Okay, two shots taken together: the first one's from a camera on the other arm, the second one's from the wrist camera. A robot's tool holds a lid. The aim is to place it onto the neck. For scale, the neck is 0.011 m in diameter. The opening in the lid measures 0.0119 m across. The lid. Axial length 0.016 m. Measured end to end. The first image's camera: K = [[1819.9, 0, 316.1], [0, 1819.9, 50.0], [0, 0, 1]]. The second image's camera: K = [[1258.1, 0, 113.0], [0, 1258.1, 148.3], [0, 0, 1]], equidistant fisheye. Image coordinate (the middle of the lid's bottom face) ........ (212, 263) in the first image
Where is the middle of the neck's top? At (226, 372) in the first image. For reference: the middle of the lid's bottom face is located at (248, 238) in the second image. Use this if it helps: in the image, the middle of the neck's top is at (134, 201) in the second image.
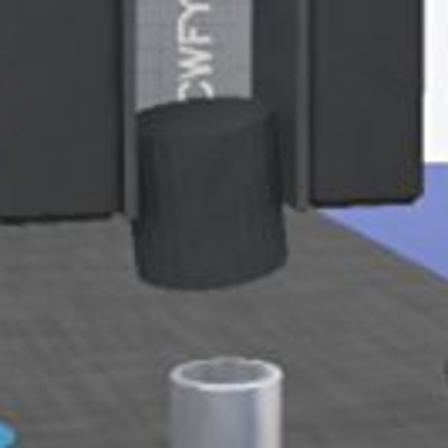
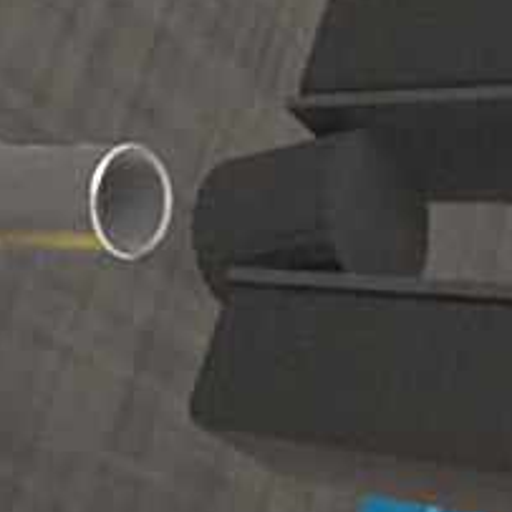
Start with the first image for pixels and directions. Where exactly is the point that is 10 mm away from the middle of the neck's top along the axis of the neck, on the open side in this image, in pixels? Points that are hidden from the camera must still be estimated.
(225, 272)

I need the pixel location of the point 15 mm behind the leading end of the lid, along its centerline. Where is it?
(196, 121)

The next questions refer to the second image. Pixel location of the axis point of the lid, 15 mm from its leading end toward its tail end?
(375, 215)

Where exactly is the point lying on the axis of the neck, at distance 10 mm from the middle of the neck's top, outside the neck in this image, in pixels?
(212, 203)

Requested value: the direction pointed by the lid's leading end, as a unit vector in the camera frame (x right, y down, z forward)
[-0.67, 0.18, 0.72]

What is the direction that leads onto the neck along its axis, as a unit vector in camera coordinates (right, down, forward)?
[-0.70, 0.01, 0.71]

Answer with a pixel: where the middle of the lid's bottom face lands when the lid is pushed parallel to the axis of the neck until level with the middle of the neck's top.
(174, 235)

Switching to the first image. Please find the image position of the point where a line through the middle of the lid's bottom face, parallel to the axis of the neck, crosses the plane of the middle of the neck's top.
(213, 355)

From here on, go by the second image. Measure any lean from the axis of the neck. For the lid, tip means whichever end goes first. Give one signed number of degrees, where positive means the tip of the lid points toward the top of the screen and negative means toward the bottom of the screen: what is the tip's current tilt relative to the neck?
-10

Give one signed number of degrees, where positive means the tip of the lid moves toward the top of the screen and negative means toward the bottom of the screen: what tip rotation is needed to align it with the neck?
10

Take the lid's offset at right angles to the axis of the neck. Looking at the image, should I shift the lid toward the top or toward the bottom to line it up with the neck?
Shift it toward the top of the image.

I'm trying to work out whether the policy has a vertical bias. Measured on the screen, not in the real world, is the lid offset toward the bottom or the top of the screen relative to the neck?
Bottom

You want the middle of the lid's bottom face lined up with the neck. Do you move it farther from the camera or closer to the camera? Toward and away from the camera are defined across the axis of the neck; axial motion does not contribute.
Closer

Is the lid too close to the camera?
No.

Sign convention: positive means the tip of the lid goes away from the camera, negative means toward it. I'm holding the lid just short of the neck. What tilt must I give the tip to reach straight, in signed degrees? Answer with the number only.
-3

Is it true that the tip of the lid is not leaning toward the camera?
Yes

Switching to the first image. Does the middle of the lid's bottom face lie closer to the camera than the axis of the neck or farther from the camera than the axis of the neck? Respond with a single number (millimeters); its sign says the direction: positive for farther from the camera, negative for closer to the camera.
+6.6

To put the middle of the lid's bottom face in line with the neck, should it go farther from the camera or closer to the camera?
Closer

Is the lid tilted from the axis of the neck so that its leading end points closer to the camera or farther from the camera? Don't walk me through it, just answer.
Farther

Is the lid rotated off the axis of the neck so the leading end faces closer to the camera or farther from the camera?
Farther
